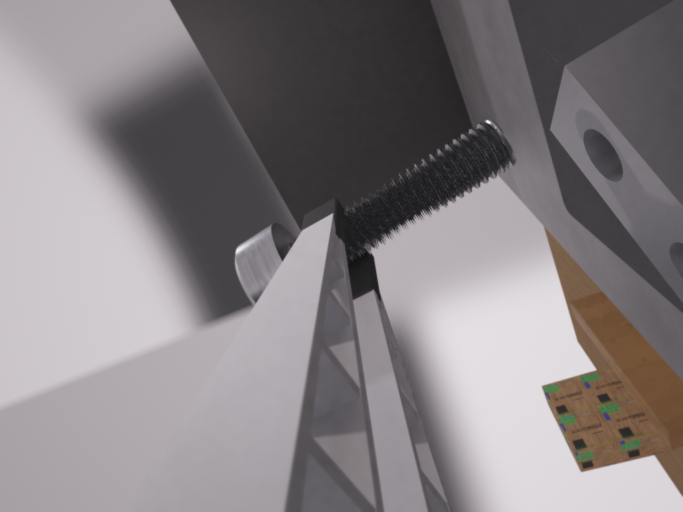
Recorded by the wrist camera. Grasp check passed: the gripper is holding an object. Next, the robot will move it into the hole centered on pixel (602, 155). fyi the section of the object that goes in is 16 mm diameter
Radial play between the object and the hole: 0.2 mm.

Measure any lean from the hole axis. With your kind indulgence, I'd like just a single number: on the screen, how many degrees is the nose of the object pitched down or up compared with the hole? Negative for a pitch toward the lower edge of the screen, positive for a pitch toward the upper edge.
+2°
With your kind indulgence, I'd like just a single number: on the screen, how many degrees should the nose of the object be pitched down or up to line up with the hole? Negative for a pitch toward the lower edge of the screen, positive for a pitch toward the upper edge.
-2°
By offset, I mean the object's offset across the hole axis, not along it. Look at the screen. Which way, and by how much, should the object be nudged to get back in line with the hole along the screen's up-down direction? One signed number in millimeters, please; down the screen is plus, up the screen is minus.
+16.9 mm
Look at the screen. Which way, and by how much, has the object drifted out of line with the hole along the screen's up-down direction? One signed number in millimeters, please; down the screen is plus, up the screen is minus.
-16.9 mm
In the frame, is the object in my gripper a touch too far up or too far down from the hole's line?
up
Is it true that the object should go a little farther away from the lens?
Yes
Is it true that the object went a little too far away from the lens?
No
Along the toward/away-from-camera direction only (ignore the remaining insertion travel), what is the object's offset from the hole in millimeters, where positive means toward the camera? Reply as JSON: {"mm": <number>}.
{"mm": 1.5}
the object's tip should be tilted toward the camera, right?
yes
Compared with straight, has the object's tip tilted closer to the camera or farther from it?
Farther from the camera.
